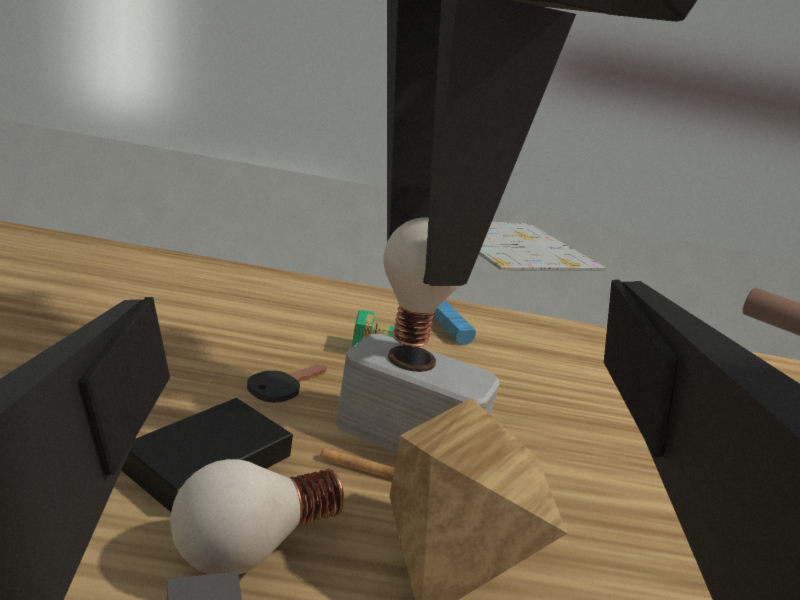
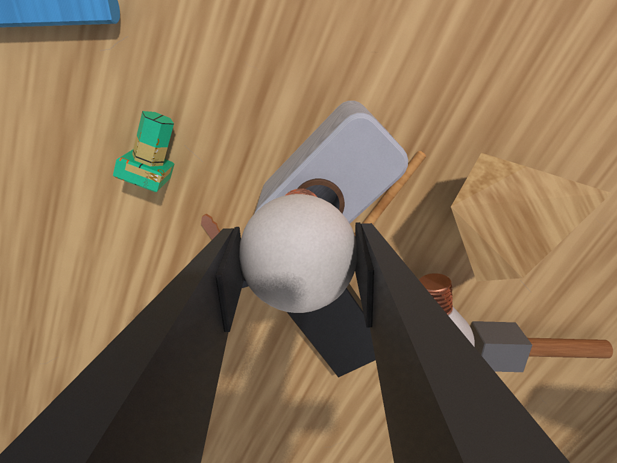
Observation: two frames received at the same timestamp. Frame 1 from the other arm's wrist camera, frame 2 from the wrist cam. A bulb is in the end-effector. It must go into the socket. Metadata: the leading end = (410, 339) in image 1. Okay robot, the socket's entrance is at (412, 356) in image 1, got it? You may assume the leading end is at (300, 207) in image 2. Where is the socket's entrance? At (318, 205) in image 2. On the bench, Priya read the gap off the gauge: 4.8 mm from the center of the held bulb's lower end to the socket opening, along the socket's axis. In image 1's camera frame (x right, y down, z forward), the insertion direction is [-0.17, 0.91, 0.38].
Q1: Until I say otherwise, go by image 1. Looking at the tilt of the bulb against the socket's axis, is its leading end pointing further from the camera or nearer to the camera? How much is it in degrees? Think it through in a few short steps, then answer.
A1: Leading end at (410, 339)
30 mm back along its center line: (422, 278)
If it were straight, that would be at (422, 278)
The difference has a component of 0.0 px nearer to the camera
At about 0.78 px/mm, that's 0.0 / 0.78 = 0.0 mm
Its back end leans asin(0.0 / 30) = 0° that way
Answer: 0°
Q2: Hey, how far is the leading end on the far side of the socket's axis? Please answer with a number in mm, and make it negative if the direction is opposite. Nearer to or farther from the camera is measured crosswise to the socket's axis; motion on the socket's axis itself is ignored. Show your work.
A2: Image 1: leading end at (410, 339), socket at (412, 356)
Image 2: leading end at (300, 207), socket at (318, 205)
Let g be the gap along the axis, d the offset away from image 1's camera, and s the offset to the right in image 1
s ≈ -2.3 mm
In image 1 it looks 7.4 mm out along the axis: 0.9 g + 0.45 d = 7.4
In image 2 it looks -7.1 mm across the axis (right is positive): -0.87 d + 0.5 s = -7.1
Solving: g = 4.8 mm, d = 6.8 mm
Answer: 6.8
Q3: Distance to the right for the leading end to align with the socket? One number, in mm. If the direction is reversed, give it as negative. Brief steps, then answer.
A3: Leading end at (410, 339), socket at (412, 356)
Gap along the axis ≈ 4.8 mm
Pushed straight in, it lands at (408, 348)
Its miss has a component of 5.1 px to the left
Scale that way ≈ 2.21 px/mm
Offset = 5.1 / 2.21 = 2.3 mm
Answer: 2.3
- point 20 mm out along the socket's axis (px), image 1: (420, 315)
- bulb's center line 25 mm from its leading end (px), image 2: (299, 234)
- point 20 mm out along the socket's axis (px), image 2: (319, 225)
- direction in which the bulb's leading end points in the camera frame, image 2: [0.00, -0.42, 0.91]
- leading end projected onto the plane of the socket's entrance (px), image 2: (300, 203)
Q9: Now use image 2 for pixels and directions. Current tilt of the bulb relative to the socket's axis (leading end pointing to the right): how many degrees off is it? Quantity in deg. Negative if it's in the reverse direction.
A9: 0
